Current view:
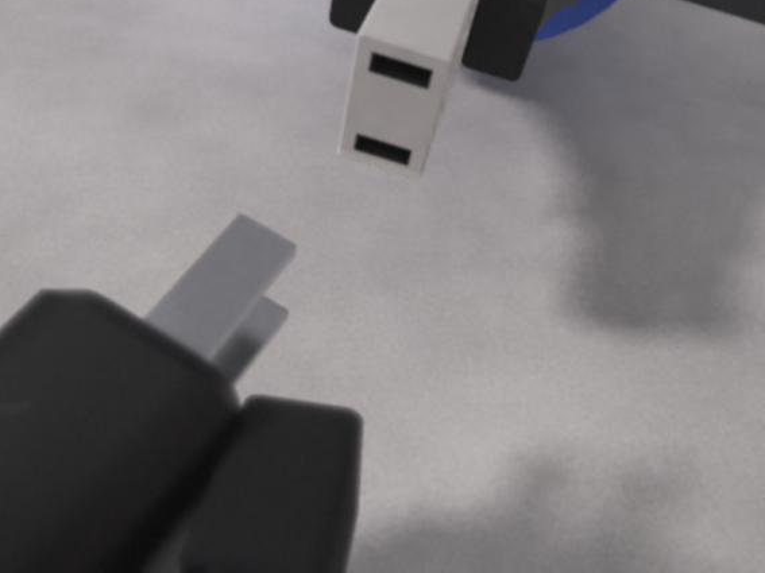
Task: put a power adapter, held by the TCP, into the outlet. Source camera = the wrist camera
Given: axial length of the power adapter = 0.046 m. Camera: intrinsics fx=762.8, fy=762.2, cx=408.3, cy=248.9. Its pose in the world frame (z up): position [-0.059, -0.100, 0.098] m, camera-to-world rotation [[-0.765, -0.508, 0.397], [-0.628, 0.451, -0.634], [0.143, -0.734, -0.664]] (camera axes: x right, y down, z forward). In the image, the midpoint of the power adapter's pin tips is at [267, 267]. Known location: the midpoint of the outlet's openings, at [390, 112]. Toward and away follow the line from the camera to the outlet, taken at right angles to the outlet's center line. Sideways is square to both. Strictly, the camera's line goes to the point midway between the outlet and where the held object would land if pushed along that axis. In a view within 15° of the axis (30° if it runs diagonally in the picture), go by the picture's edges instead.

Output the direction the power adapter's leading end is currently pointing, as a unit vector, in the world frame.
[0.20, -0.96, 0.20]
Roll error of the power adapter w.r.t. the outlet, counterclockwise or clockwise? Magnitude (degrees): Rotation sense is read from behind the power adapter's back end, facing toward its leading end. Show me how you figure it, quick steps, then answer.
Across its leading end, its midline runs from [241, 251] to [294, 282]
Matched to the outlet, that would run from [241, 252] to [294, 282]
So it's rolled about 2° clockwise
Final answer: Clockwise, 2°
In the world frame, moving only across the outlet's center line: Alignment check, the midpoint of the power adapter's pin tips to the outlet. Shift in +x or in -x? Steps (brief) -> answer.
Move right ≈ 5.2 mm, along [-0.85, -0.46, -0.26]
Move away from the camera ≈ -1.2 mm, along [0.27, 0.04, -0.96]
x: 5.2 × -0.85 + -1.2 × 0.27 = -4.7 mm
Final answer: -x
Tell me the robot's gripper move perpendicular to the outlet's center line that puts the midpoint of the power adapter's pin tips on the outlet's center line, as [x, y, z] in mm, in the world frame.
[-4.8, -2.4, -0.2]
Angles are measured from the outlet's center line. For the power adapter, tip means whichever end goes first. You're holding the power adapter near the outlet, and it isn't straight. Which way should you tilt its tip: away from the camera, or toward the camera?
away
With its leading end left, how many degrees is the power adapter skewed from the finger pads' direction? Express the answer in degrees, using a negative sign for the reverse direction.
-20
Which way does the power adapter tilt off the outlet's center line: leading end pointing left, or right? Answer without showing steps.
Right
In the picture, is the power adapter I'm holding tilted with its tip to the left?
No
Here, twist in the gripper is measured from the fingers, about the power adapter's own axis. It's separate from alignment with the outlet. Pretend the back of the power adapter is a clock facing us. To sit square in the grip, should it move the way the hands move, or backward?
It should move backward, 10°.
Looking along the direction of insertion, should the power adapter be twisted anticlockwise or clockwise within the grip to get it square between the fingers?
anticlockwise
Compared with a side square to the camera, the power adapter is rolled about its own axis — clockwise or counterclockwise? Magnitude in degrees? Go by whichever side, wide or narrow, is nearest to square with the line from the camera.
Counterclockwise, 18°
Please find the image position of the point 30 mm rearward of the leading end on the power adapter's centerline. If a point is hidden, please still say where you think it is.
[46, 533]
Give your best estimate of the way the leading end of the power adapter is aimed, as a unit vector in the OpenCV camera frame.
[0.48, -0.68, 0.56]
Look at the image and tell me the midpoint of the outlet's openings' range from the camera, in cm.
9.8 cm
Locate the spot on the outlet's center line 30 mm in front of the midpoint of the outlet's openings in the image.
[318, 283]
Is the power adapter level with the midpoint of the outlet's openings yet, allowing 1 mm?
No
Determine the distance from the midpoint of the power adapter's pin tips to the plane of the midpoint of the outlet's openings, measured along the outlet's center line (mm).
29.7 mm
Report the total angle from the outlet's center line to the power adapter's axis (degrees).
16°
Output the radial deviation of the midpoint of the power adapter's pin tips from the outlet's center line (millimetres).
5.4 mm
